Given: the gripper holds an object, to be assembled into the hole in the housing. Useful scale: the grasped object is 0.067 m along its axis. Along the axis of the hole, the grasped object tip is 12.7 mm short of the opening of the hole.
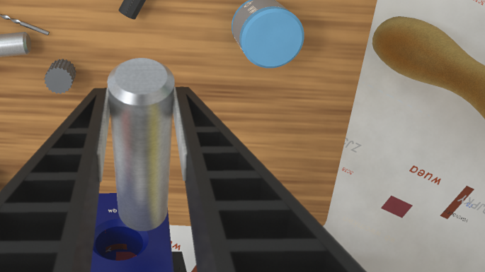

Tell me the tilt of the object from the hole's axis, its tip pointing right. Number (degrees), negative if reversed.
1
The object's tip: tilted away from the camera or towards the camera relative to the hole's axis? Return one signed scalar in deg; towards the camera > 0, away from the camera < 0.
-21
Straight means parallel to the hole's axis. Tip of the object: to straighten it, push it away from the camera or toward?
Toward
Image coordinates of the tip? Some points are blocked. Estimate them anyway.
[142, 211]
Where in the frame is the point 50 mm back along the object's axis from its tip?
[141, 119]
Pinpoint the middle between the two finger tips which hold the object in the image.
[141, 98]
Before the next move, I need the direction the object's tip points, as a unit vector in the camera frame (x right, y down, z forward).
[0.02, 0.72, 0.69]
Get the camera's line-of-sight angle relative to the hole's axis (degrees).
48 deg
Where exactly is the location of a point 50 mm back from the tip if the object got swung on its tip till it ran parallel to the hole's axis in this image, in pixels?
[142, 83]
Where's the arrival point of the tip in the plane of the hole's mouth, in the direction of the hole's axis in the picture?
[142, 238]
